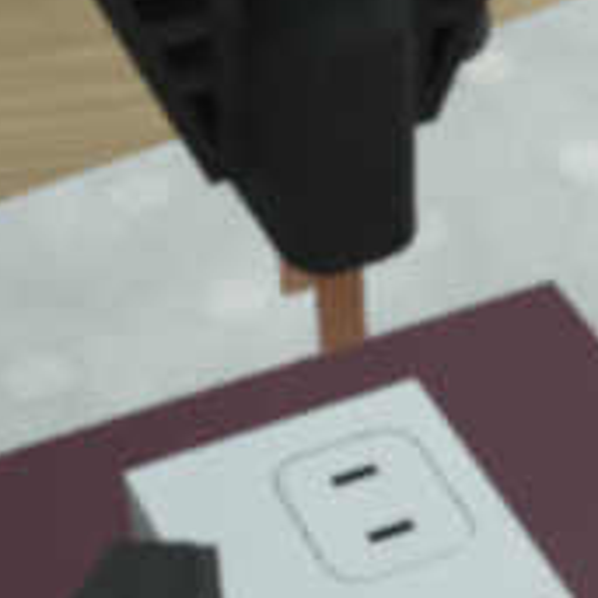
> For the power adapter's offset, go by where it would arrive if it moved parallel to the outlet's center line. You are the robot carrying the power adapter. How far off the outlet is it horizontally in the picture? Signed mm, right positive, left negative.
-5.2 mm
